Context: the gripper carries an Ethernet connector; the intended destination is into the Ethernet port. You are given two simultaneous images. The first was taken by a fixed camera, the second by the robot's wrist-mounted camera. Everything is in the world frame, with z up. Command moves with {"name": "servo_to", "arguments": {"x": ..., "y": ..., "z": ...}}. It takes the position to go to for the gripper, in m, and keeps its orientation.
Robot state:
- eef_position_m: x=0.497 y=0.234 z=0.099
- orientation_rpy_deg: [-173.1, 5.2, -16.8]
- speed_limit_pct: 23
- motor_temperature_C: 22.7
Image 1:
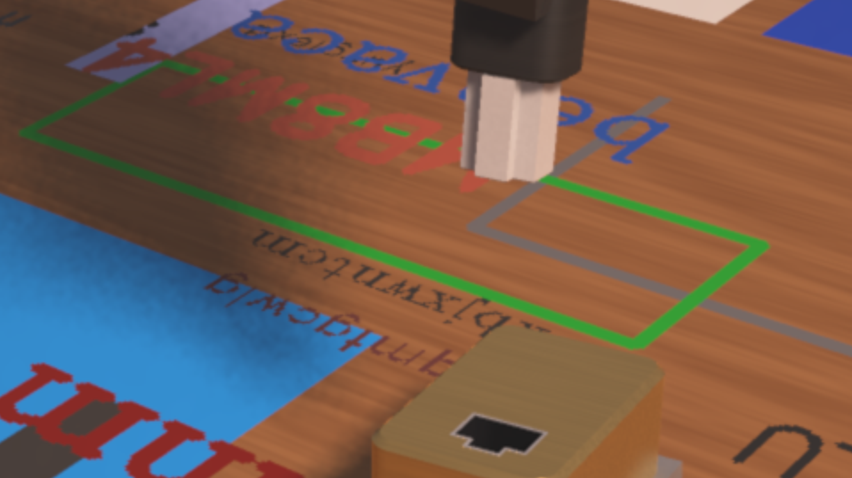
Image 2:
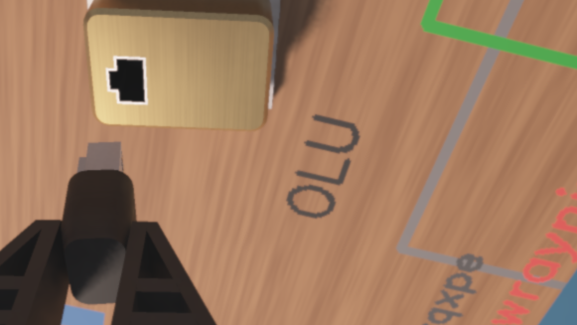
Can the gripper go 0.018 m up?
{"name": "servo_to", "arguments": {"x": 0.497, "y": 0.234, "z": 0.117}}
